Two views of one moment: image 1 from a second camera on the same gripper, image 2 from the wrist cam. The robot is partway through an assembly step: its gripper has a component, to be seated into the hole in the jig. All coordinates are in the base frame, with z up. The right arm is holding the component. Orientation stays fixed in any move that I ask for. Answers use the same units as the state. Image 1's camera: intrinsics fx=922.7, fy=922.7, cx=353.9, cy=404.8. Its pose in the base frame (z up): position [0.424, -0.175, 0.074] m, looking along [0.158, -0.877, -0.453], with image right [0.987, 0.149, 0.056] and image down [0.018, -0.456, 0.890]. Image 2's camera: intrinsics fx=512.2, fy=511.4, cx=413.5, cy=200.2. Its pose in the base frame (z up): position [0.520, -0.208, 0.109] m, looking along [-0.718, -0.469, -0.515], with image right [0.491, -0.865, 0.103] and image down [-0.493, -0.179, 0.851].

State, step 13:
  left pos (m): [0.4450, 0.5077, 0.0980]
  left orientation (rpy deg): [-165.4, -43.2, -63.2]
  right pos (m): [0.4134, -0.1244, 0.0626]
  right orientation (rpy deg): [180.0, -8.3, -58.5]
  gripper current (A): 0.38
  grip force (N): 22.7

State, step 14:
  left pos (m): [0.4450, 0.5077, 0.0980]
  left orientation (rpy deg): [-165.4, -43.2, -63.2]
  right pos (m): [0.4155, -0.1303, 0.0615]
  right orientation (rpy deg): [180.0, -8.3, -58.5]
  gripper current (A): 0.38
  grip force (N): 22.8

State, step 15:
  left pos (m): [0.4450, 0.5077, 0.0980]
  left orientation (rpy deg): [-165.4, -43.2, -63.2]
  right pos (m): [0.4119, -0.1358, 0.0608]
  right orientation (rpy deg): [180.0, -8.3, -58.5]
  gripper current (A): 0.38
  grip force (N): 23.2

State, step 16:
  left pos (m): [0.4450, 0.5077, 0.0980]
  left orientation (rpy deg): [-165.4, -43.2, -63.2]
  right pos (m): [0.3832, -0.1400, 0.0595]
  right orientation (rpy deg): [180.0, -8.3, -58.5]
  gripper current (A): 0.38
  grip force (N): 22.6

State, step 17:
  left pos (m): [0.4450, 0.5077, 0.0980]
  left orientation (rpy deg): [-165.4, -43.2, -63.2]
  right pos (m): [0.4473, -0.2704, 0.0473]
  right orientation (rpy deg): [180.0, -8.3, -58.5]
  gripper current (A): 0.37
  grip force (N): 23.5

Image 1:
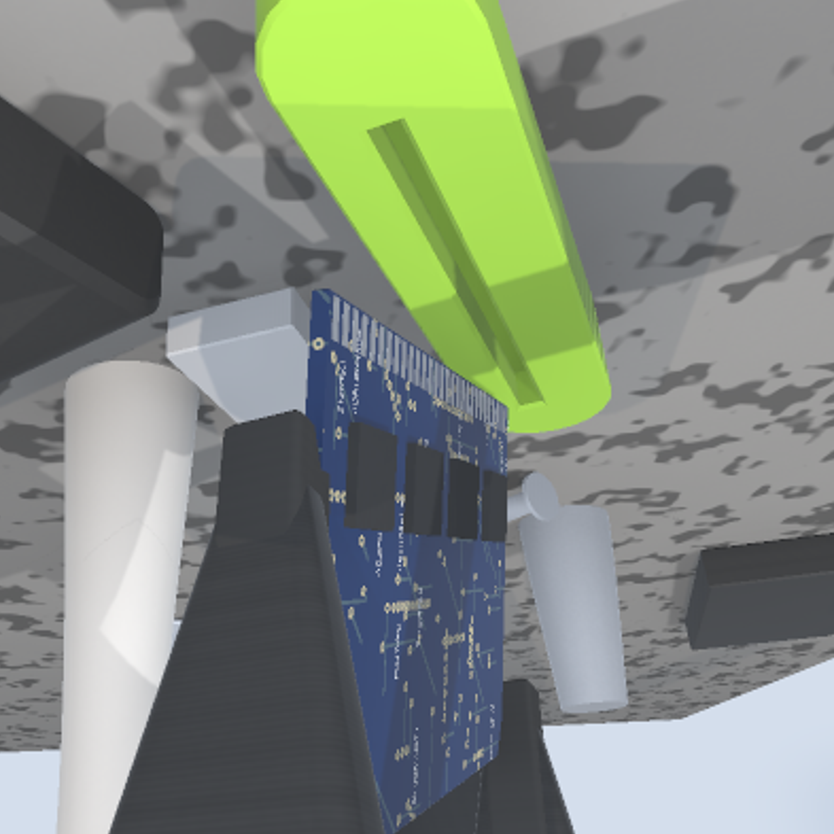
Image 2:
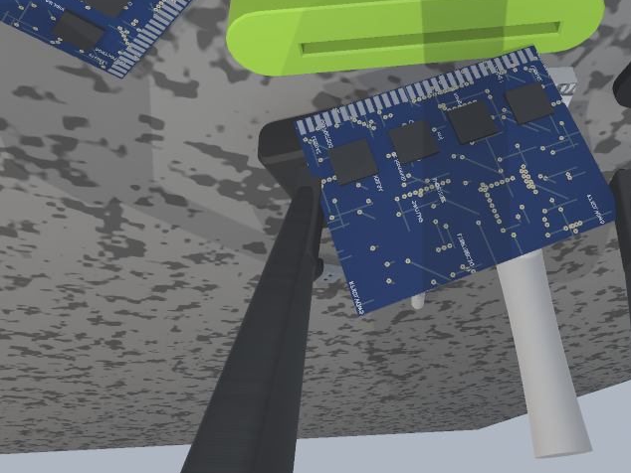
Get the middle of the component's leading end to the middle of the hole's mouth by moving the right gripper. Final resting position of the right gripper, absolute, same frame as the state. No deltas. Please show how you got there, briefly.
Now at [0.4473, -0.2704, 0.0473]
Move by [0.0060, -0.0018, -0.0095]
x: 0.4473 + 0.0060 = 0.4533
y: -0.2704 - 0.0018 = -0.2722
z: 0.0473 - 0.0095 = 0.0378
Answer: [0.4533, -0.2722, 0.0378]
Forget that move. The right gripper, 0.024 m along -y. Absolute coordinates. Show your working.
Now at [0.4473, -0.2704, 0.0473]
Move by [0.0000, -0.0240, 0.0000]
x: 0.4473 + 0.0000 = 0.4473
y: -0.2704 - 0.0240 = -0.2944
z: 0.0473 + 0.0000 = 0.0473
Answer: [0.4473, -0.2944, 0.0473]
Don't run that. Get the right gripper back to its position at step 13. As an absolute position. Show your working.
Now at [0.4473, -0.2704, 0.0473]
Move by [-0.0339, 0.1460, 0.0153]
x: 0.4473 - 0.0339 = 0.4134
y: -0.2704 + 0.1460 = -0.1244
z: 0.0473 + 0.0153 = 0.0626
Answer: [0.4134, -0.1244, 0.0626]
